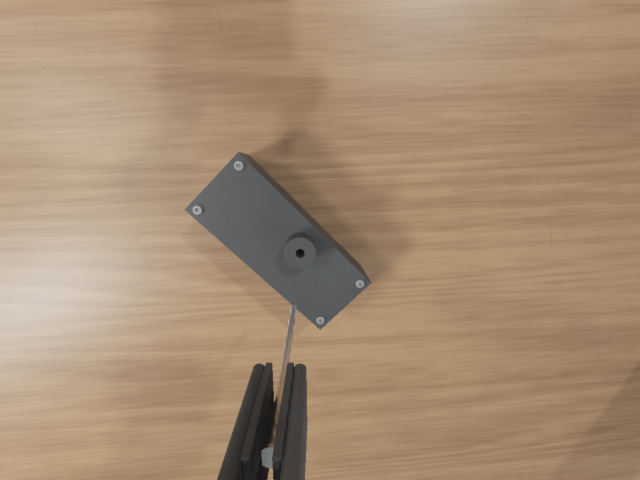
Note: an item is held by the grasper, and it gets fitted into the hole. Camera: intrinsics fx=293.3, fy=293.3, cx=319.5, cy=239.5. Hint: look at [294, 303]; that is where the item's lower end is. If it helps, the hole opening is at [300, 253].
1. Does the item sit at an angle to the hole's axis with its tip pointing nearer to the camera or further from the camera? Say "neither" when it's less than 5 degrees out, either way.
neither
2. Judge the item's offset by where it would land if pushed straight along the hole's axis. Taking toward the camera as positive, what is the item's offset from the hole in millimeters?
-16 mm
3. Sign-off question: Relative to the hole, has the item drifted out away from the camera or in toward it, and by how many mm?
Out away from the camera, 16 mm
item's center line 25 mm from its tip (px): [290, 332]
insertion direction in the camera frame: [-0.06, -0.23, 0.97]
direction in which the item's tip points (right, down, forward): [-0.01, -0.25, 0.97]
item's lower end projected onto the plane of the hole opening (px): [295, 279]
